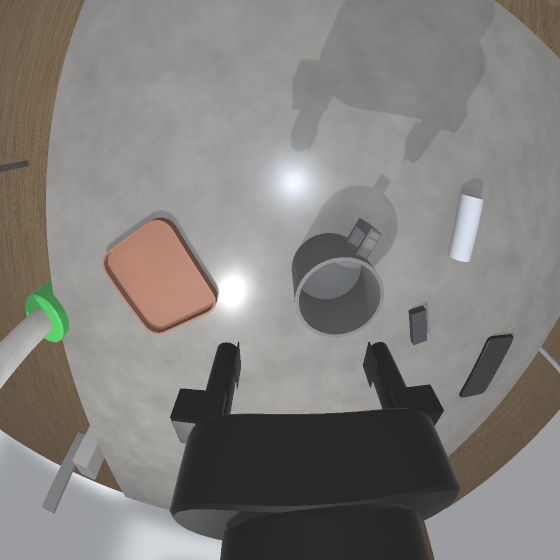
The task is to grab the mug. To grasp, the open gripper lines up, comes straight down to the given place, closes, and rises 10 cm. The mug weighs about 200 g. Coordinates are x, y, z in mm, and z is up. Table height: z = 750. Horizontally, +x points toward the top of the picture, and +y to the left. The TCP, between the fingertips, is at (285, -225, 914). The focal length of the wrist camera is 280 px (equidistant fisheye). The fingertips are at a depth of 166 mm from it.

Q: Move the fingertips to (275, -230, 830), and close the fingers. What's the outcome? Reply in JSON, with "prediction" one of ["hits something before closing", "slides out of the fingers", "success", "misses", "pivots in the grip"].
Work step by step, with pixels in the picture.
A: Open fingertips: (257, 301) and (345, 302)
Their height above the table: 80 mm
Way in: clear.
Between the pads: nothing. They close 5 mm short of it.
Answer: {"prediction": "misses"}
